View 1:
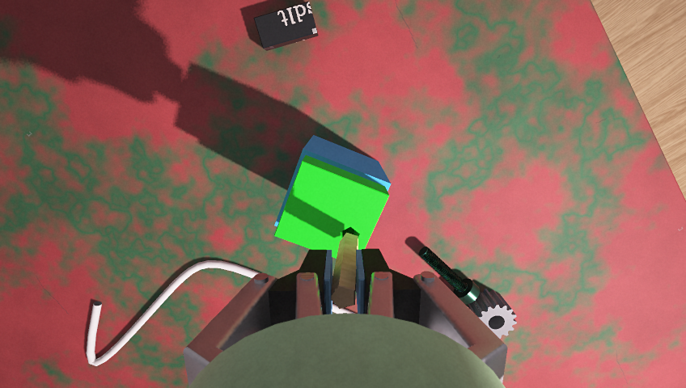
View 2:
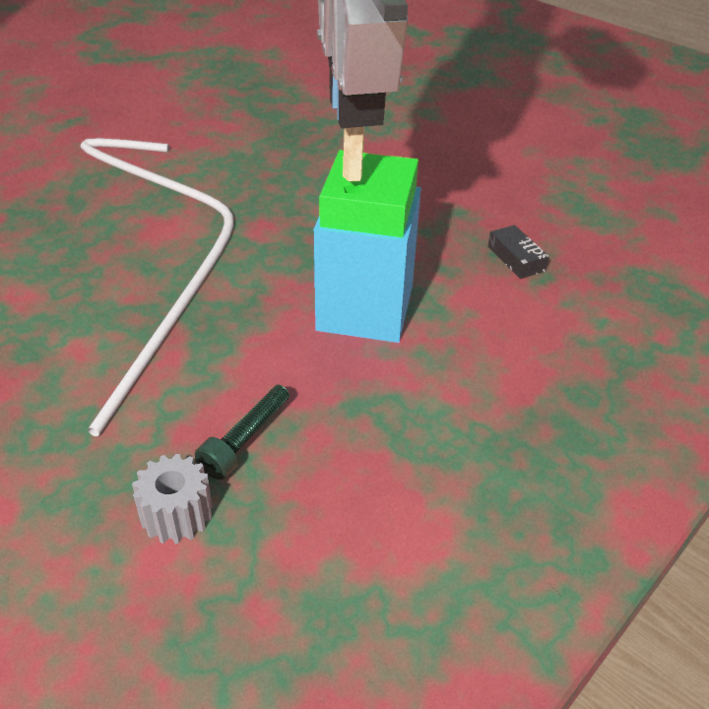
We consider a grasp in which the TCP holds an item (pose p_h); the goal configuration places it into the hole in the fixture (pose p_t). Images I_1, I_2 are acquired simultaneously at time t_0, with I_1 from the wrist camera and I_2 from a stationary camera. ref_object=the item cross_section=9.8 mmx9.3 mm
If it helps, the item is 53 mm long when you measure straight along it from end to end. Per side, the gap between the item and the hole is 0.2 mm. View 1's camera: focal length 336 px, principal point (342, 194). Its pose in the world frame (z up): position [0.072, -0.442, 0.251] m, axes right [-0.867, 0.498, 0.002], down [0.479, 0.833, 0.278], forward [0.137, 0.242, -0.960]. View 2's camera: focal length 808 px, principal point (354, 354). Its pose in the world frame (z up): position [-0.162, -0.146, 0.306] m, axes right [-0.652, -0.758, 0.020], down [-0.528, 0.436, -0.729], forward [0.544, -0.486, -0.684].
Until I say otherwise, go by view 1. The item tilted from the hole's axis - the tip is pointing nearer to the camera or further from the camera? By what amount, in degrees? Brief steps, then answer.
If it were straight, the item would be seen about 24° from end-on
It's seen about 22° from end-on
Its back end leans 24 - 22 = 2° nearer to the camera, so its tip points further from the camera
Answer: Further, 2 degrees
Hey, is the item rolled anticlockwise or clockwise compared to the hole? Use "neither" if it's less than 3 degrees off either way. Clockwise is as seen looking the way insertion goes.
Anticlockwise
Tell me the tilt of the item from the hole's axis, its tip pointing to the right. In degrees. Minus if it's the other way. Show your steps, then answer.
Tip at (349, 241)
50 mm back along its center line: (343, 293)
If it were straight, that would be at (352, 297)
The difference has a component of 8.5 px to the left
At about 2.74 px/mm, that's 8.5 / 2.74 = 3.1 mm
Its back end leans asin(3.1 / 50) = 4° that way, so its tip points to the right
Answer: 4
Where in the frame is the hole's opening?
(349, 236)
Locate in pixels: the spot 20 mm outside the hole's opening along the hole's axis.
(350, 253)
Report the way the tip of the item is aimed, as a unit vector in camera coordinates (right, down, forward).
[0.06, -0.24, 0.97]
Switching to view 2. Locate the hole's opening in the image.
(352, 188)
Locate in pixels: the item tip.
(352, 177)
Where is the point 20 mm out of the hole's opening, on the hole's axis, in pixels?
(353, 153)
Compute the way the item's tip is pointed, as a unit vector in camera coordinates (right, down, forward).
[-0.04, 0.77, 0.63]
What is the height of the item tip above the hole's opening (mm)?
6.4 mm
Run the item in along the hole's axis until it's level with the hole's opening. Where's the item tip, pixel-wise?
(352, 188)
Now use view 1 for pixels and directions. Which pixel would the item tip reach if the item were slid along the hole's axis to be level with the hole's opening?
(349, 236)
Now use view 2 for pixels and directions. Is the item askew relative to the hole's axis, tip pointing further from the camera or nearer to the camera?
Nearer
